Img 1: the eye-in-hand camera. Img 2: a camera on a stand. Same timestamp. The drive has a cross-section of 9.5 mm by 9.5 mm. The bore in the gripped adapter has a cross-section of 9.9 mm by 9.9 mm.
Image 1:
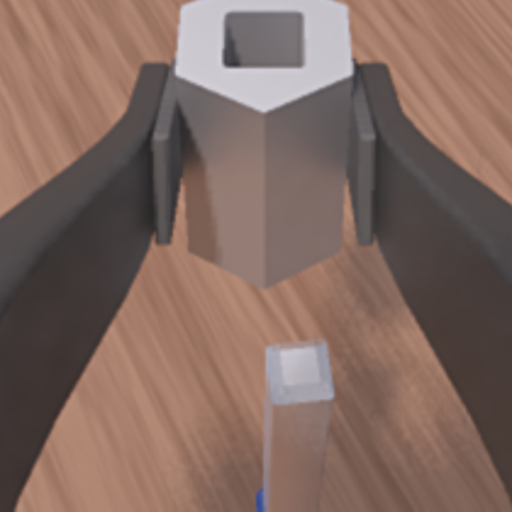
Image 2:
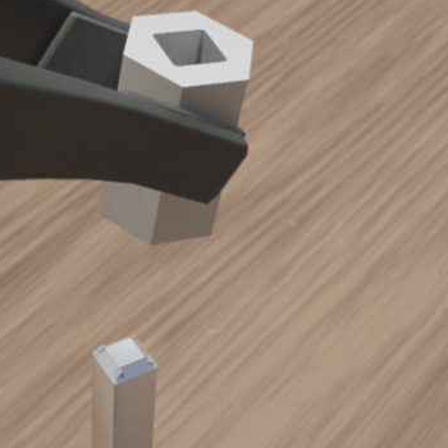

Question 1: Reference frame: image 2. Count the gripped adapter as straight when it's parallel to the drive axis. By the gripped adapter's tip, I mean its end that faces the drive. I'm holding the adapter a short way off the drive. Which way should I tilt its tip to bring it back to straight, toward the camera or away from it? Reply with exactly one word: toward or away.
away

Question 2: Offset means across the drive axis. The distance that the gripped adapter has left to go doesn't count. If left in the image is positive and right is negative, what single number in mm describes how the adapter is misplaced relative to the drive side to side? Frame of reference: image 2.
-4.7 mm

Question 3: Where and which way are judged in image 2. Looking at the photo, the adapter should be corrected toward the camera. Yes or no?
Yes

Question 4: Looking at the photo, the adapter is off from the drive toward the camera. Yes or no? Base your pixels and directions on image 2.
No

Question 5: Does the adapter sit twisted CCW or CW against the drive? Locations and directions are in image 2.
It sits twisted 7° CW.

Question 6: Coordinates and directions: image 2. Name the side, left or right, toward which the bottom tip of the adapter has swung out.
left
